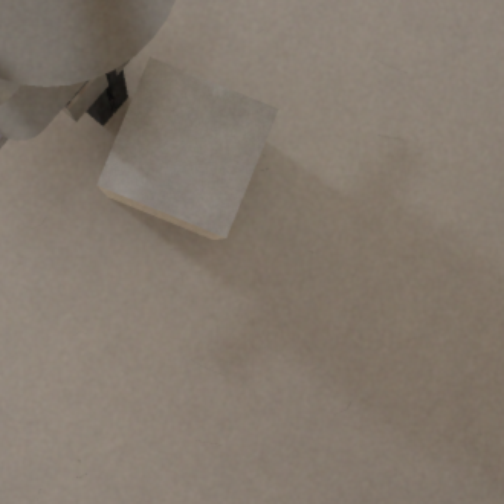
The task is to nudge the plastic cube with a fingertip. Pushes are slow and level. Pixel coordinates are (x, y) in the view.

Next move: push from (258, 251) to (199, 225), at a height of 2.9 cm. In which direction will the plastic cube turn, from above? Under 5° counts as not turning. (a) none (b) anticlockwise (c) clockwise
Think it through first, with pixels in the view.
In the view, it goes mostly left.
The center of mass is at (184, 157).
The push's line passes below the center of mass.
Pushing left, below the center of mass, turns it clockwise.
Answer: c
